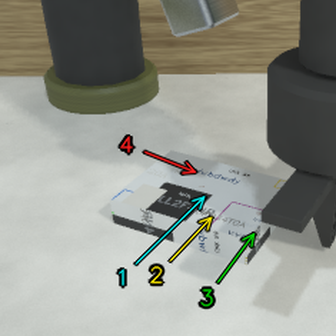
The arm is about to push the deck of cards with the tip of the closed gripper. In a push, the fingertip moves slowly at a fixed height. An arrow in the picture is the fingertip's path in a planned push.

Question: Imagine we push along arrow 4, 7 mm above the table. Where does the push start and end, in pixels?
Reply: From (144, 151) to (194, 171)

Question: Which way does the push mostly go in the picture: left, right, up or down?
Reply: right

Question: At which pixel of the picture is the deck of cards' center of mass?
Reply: (205, 202)

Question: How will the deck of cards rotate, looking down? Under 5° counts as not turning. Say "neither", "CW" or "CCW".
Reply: CW
